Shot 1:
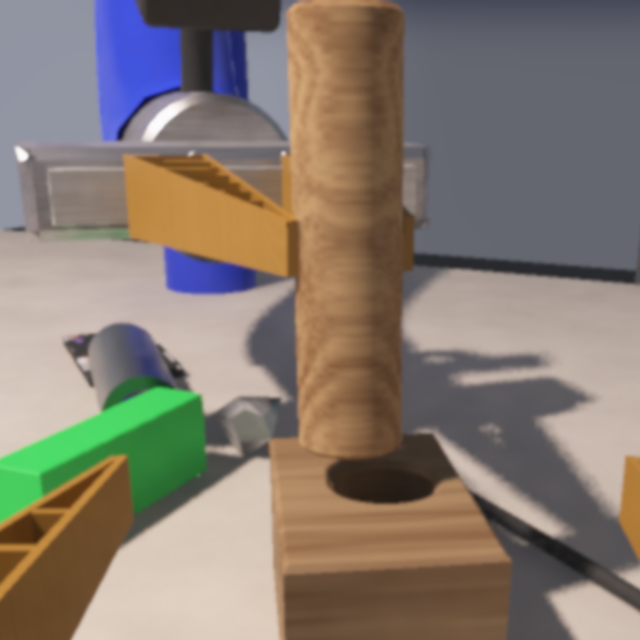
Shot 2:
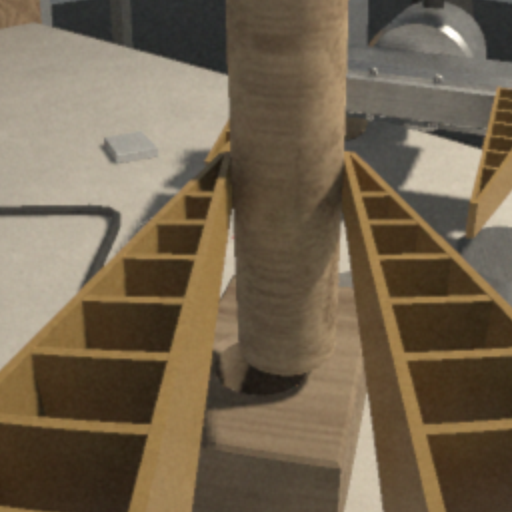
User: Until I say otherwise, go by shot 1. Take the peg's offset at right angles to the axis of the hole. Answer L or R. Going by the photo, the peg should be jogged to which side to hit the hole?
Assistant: R

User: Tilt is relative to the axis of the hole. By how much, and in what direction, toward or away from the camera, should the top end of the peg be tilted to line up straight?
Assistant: 2° toward the camera

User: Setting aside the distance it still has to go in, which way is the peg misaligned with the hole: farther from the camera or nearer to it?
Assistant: Farther

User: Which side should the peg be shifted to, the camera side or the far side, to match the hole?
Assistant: The camera side, 2.4 mm.
